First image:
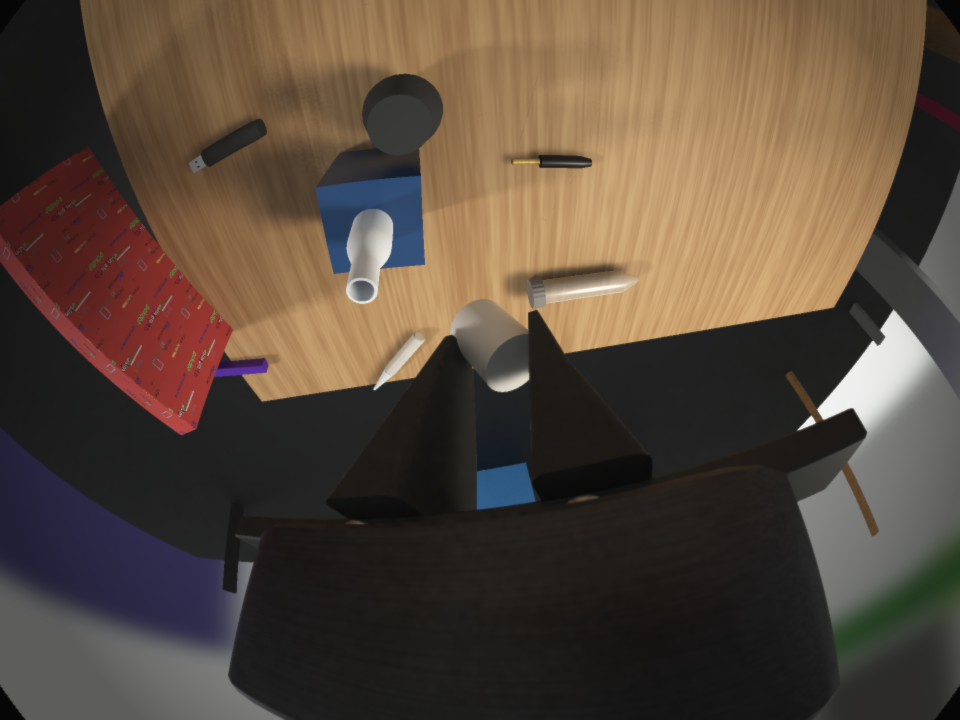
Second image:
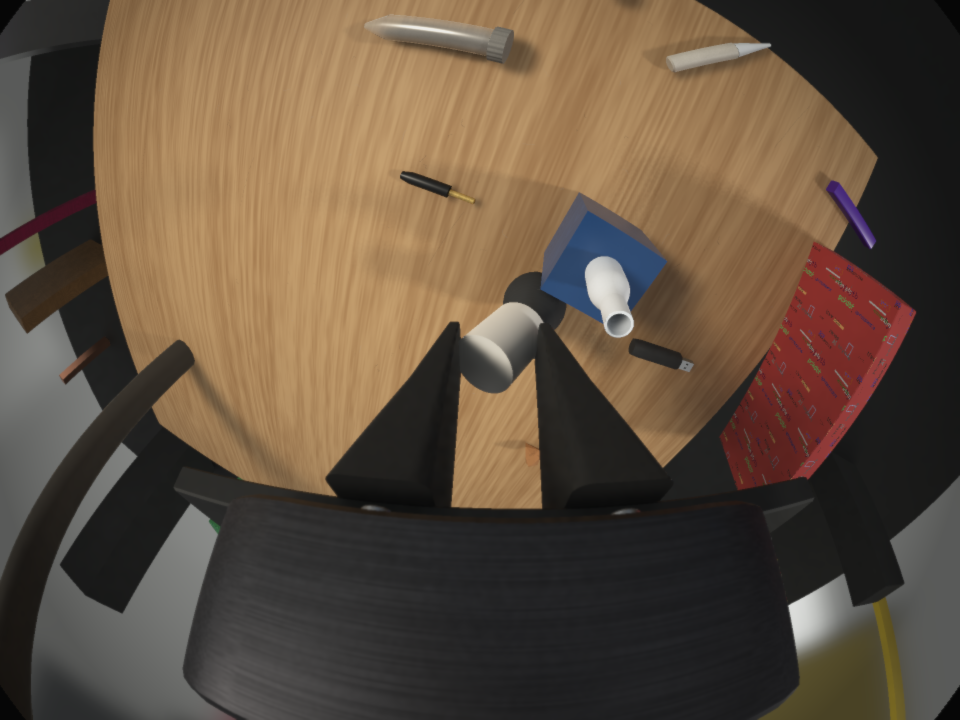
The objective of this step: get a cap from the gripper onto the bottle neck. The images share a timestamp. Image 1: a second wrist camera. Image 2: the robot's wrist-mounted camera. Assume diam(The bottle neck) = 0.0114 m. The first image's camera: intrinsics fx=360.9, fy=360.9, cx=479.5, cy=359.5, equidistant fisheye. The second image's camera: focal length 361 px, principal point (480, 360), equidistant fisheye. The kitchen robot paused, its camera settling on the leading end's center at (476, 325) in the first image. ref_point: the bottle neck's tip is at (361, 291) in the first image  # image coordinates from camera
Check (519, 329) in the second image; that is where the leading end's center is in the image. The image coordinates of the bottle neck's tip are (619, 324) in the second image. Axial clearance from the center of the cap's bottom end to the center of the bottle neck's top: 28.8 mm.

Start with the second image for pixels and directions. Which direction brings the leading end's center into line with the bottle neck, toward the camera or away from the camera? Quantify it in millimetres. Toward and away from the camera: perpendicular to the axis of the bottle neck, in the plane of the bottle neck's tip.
Away, 17.1 mm

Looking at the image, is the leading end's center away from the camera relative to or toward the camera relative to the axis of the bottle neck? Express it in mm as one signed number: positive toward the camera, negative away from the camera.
17.1

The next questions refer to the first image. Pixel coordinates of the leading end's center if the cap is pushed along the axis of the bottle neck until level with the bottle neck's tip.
(464, 270)

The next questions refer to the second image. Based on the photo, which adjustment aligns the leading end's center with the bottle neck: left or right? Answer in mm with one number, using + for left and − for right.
-32.3

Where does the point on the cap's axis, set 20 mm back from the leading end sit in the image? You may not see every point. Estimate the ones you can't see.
(482, 365)

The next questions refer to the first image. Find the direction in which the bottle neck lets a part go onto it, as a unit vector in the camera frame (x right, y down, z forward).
[-0.16, -0.73, 0.67]

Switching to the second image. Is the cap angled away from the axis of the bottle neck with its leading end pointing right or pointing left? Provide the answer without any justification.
Right

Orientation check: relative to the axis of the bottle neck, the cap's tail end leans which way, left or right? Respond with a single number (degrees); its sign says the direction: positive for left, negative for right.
21.2

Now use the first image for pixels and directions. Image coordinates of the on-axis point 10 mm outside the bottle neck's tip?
(359, 309)

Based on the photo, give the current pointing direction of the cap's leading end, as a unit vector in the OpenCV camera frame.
[-0.47, -0.54, 0.70]

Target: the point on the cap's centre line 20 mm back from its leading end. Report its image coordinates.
(514, 363)

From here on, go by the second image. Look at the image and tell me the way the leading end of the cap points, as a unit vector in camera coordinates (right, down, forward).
[0.53, -0.51, 0.68]

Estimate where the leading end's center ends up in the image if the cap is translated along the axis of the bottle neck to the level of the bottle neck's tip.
(527, 289)
